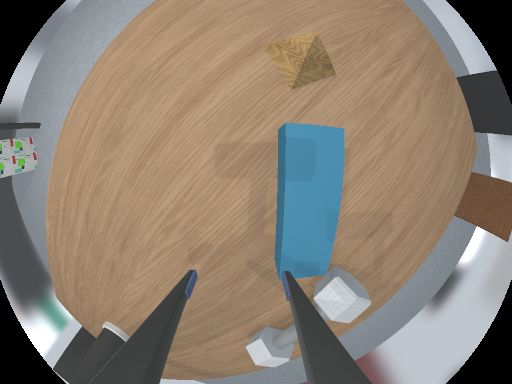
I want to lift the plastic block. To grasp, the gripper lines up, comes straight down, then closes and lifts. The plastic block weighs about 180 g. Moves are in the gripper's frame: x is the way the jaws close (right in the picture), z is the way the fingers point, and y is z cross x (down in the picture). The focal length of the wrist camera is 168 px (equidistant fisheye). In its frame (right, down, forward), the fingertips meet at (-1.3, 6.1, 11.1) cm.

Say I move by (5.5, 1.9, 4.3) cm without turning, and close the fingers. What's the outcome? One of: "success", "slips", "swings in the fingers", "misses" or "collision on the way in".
success
